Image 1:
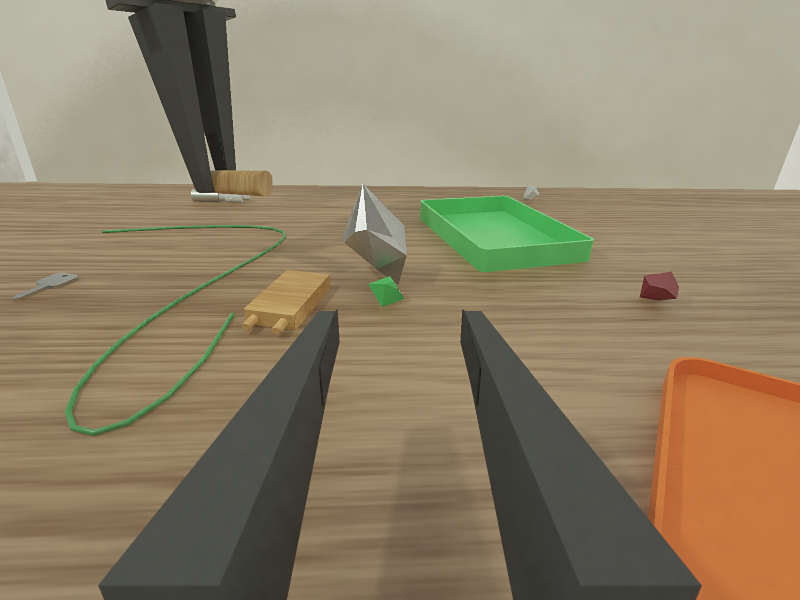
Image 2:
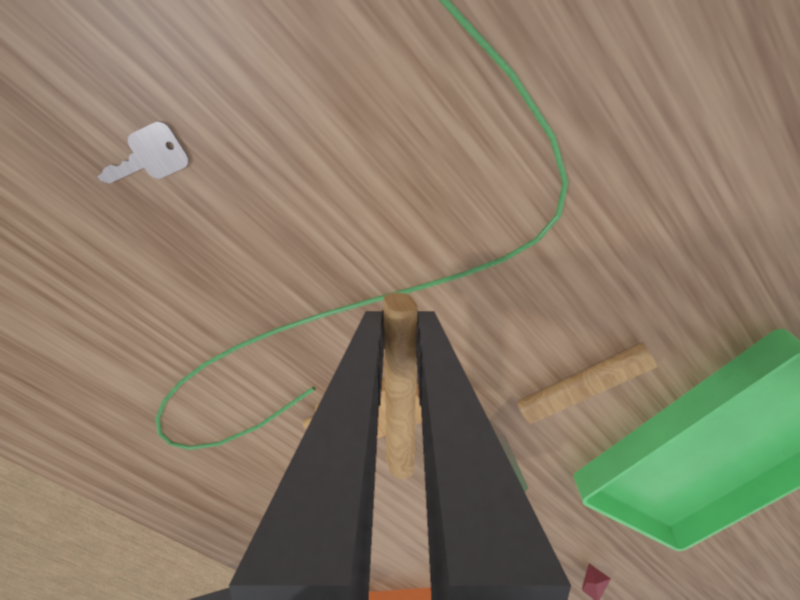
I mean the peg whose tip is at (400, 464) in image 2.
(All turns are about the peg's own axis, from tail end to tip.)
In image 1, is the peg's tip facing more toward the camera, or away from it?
Toward
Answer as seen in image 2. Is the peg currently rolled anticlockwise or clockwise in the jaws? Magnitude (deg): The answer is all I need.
Anticlockwise, 15 degrees
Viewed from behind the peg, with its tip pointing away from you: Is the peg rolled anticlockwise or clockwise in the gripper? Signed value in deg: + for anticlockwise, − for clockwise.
15
